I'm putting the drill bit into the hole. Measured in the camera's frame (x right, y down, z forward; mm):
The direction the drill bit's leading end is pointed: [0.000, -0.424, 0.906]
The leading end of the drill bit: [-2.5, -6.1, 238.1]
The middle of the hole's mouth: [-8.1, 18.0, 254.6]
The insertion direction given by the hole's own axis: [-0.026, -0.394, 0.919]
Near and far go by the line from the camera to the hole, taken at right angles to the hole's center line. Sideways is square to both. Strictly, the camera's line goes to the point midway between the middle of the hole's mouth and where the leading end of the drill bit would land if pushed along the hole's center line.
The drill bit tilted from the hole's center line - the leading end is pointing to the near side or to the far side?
near side

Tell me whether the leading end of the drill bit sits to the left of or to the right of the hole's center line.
right

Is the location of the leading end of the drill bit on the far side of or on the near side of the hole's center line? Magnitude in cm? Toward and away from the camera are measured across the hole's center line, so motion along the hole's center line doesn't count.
near side, 2.86 cm

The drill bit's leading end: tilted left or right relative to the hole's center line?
right
